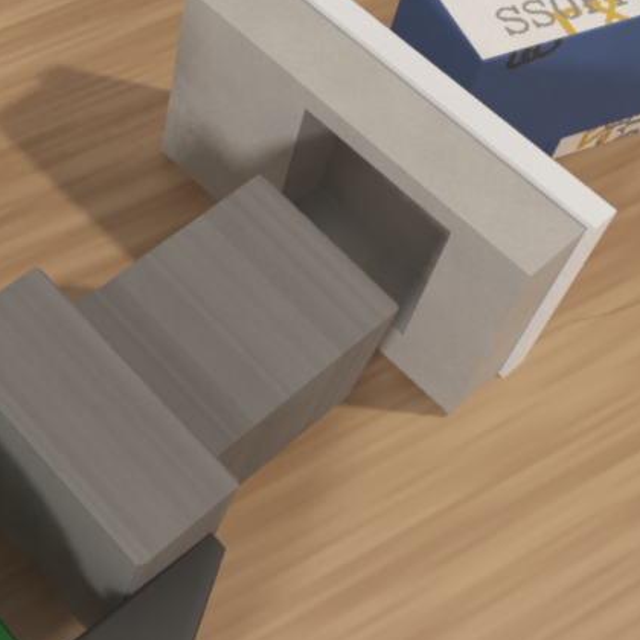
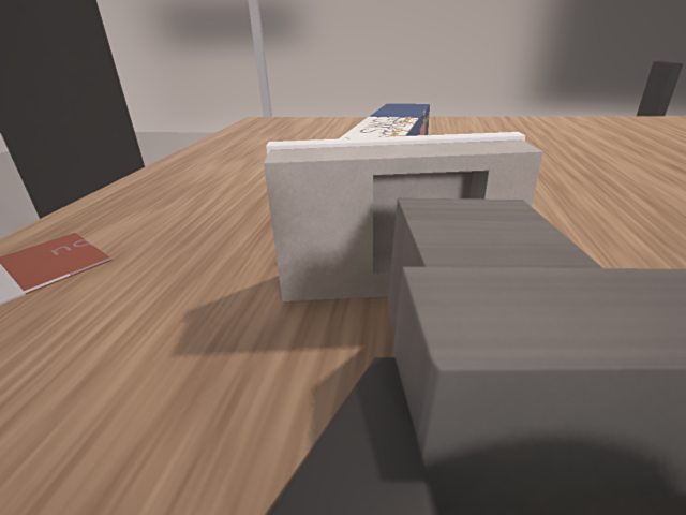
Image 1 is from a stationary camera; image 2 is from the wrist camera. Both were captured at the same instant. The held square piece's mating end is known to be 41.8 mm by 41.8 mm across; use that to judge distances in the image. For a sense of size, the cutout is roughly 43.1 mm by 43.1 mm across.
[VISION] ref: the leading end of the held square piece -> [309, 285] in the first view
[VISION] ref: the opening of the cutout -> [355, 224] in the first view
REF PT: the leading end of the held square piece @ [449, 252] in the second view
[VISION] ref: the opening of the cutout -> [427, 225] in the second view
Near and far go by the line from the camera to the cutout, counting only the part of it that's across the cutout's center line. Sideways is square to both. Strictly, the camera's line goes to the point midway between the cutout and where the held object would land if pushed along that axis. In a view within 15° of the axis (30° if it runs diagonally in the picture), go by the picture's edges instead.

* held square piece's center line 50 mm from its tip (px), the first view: [144, 412]
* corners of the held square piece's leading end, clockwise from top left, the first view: [265, 178], [397, 304], [349, 386], [232, 269]
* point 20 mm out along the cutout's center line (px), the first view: [294, 271]
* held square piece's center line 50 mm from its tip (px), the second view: [505, 353]
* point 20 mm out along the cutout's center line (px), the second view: [439, 249]
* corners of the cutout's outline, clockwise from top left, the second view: [373, 174], [489, 170], [474, 268], [373, 273]
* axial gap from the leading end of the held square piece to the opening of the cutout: 19.1 mm
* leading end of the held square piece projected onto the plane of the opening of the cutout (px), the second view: [436, 229]
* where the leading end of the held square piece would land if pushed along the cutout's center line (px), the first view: [366, 240]
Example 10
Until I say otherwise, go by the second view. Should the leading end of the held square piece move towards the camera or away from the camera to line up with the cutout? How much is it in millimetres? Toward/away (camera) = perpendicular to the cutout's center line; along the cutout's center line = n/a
towards, 3.6 mm
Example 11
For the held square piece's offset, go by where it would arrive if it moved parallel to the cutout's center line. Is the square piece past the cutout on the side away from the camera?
Yes
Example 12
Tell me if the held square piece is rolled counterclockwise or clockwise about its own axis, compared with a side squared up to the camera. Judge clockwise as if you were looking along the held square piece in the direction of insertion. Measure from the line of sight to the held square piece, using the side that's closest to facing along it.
clockwise
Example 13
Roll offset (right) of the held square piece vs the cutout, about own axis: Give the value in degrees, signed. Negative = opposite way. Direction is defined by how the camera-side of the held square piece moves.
+3
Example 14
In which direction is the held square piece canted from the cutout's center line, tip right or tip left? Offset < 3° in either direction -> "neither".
neither
